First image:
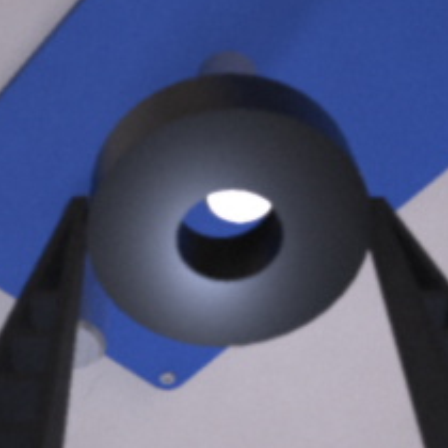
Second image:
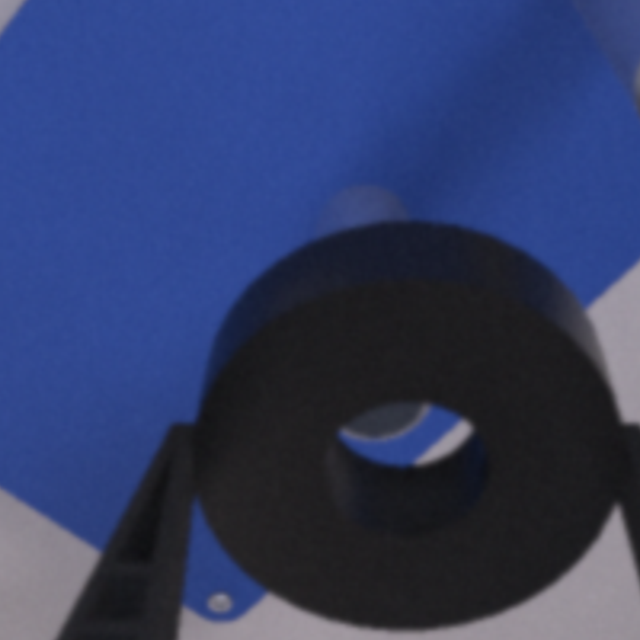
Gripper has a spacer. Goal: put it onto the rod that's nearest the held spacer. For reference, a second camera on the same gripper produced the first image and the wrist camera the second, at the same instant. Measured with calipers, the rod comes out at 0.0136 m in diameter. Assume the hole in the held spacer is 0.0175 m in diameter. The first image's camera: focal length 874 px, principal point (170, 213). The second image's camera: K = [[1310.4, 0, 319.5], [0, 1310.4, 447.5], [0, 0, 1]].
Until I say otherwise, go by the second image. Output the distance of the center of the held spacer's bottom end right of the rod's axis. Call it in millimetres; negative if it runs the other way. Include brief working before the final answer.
Leading end at (404, 403), rod at (375, 396)
Gap along the axis ≈ 1.0 mm
Pushed straight on, it lands at (403, 398)
Its miss has a component of 27.8 px right
Scale that way ≈ 8.69 px/mm
Offset = 27.8 / 8.69 = 3.2 mm
Answer: 3.2
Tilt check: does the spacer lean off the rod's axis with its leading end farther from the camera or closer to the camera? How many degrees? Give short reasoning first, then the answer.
Leading end at (404, 403)
10 mm back along its center line: (406, 453)
If it were straight, that would be at (408, 451)
The difference has a component of 1.3 px farther from the camera
At about 7.63 px/mm, that's 1.3 / 7.63 = 0.2 mm
Its rear end leans asin(0.2 / 10) = 1° that way, so its leading end points closer to the camera
Answer: 1 deg closer
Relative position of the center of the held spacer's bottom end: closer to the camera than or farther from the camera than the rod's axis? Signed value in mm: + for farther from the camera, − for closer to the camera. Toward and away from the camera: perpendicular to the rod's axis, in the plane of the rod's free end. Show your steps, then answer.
The second image: leading end at (404, 403), rod at (375, 396)
The first image: leading end at (222, 195), rod at (241, 193)
Let g be the gap along the axis, d the offset away from the second image's camera, and s the offset to the right in the second image
s ≈ 3.2 mm
In the second image it looks 1.0 mm out along the axis: 0.52 g + 0.85 d - 0.02 s = 1.0
In the first image it looks -0.1 mm out along the axis: 0.54 g - 0.84 d - 0.04 s = -0.1
Solving: g = 1.0 mm, d = 0.6 mm
Answer: 0.6
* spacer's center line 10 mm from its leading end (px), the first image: (227, 227)
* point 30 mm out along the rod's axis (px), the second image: (386, 560)
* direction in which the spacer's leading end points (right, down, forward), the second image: [0.03, -0.57, 0.82]
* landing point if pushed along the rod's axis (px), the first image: (222, 192)
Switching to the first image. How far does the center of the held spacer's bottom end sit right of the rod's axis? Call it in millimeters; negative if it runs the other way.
-3.2
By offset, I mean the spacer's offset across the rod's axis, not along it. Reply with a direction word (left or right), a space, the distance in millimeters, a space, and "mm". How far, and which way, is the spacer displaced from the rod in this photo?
left 3.2 mm
